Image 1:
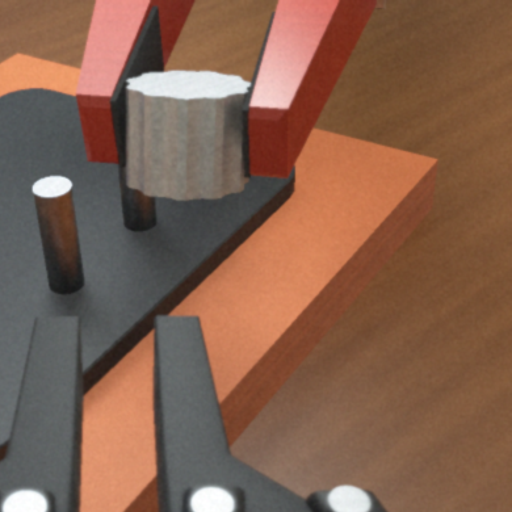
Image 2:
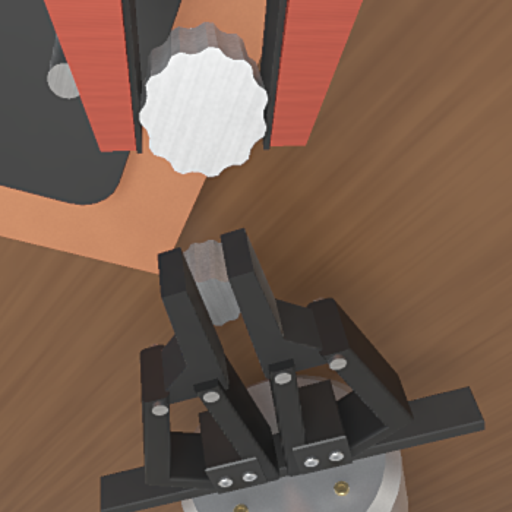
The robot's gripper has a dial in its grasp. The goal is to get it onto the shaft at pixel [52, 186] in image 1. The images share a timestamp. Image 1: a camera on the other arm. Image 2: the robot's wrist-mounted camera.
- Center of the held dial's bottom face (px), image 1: (186, 180)
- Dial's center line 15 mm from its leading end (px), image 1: (188, 96)
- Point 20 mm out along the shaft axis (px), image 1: (36, 87)
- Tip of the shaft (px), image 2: (66, 81)
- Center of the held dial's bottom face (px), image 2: (200, 84)
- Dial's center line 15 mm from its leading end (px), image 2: (203, 111)
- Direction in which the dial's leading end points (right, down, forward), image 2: [-0.01, -0.62, 0.79]
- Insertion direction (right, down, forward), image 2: [-0.01, -0.79, 0.61]
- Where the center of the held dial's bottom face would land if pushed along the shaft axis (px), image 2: (200, 75)
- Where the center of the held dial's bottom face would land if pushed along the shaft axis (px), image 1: (187, 195)
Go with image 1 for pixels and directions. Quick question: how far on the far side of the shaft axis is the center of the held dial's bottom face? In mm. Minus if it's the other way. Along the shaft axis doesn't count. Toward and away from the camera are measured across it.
-8.0
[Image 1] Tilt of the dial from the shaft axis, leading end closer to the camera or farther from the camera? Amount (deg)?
Closer, 12.9°
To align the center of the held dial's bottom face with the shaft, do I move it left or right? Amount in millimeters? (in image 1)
Left, 24.5 mm
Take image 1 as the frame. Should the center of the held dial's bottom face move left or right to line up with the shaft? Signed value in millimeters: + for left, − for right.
+24.5
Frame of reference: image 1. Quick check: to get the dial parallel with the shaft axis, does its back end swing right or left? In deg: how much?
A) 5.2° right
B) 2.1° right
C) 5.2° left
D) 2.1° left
C
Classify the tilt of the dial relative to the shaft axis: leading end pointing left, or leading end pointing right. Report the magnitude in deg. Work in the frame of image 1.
Left, 5.2°
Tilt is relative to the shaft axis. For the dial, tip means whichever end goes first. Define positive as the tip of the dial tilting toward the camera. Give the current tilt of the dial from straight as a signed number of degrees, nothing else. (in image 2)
-13.8
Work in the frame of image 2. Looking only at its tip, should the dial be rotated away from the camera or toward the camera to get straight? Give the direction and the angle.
Toward the camera, 13.8°
